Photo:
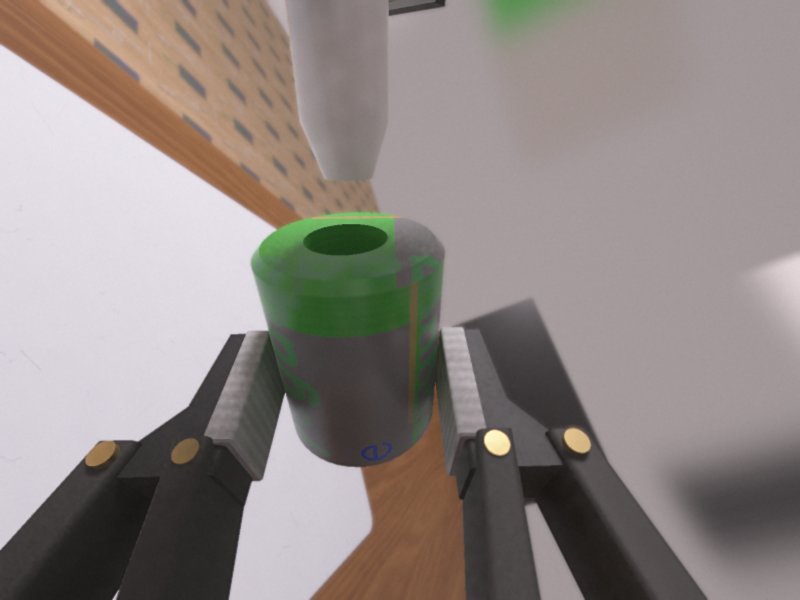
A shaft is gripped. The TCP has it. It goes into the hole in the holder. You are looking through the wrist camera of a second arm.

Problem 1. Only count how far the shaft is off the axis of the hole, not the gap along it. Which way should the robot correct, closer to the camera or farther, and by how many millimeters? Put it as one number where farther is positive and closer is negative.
-4 mm
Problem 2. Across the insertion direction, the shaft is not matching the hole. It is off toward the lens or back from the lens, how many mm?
Back from the lens, 4 mm.
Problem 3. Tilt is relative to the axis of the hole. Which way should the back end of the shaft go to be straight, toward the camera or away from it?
Toward the camera, by 3.9°.
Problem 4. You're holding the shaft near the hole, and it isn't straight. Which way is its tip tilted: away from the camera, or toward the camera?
toward
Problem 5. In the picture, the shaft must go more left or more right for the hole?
More left
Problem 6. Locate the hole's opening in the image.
(346, 238)
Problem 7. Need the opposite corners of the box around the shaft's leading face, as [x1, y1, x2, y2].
[324, 174, 373, 181]
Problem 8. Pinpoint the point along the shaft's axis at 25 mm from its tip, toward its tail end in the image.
(339, 34)
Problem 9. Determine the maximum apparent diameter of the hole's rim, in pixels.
85 px
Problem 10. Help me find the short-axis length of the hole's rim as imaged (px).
31 px
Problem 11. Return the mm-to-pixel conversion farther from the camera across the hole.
1.6
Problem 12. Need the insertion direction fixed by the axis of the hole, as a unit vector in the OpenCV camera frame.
[0.00, 0.84, 0.53]
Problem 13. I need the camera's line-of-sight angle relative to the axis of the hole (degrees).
68.7°
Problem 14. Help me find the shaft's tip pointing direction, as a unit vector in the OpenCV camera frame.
[0.00, 0.88, 0.48]
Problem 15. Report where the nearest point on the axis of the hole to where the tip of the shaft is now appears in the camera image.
(340, 181)
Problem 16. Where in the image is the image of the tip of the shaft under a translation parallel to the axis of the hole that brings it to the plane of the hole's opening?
(353, 232)
